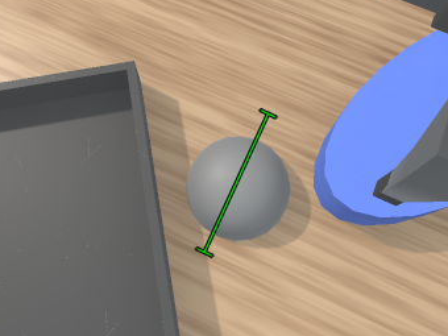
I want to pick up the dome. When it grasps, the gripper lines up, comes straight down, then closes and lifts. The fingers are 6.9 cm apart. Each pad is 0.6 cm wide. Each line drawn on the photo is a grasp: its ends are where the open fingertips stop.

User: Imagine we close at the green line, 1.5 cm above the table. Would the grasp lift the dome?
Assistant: No
